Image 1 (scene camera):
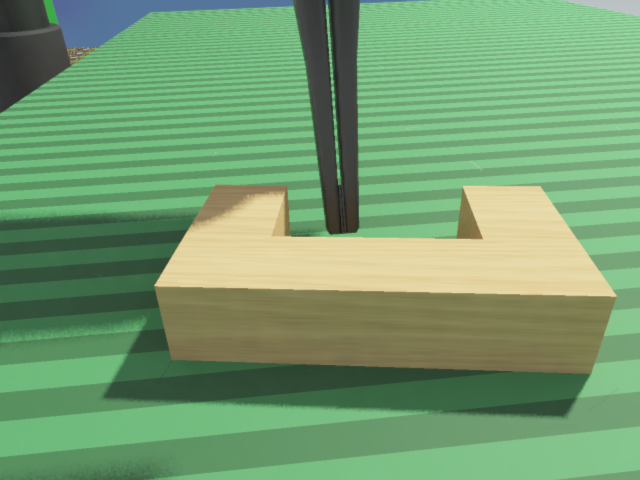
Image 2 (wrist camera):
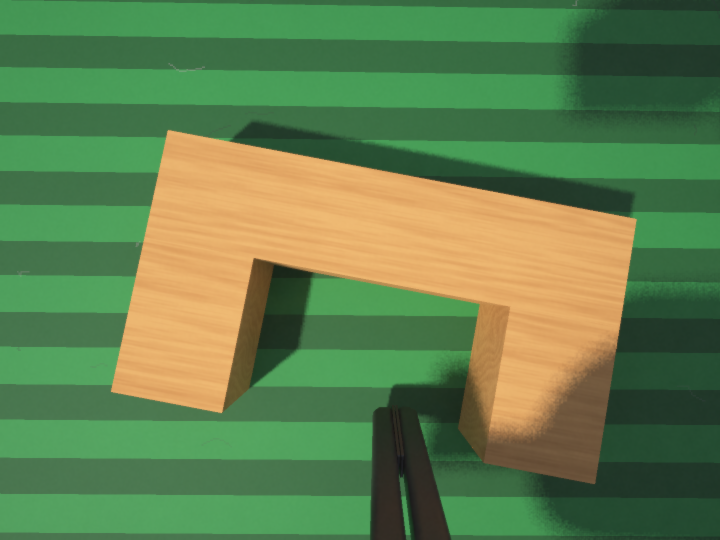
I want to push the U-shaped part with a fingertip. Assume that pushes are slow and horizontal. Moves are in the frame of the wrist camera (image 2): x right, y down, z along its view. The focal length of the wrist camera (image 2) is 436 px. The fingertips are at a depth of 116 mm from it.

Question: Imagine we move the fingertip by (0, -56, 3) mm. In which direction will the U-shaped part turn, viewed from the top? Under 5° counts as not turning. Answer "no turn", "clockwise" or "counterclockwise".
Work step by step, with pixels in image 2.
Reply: The push goes from (394, 415) to (391, 207).
In image 2, it goes mostly up.
The center of mass is at (379, 280).
The push's line passes right of the center of mass.
Pushing up, right of the center of mass, turns it counterclockwise.
Answer: counterclockwise

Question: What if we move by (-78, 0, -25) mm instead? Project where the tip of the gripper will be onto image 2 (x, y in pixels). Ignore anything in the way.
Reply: (27, 455)
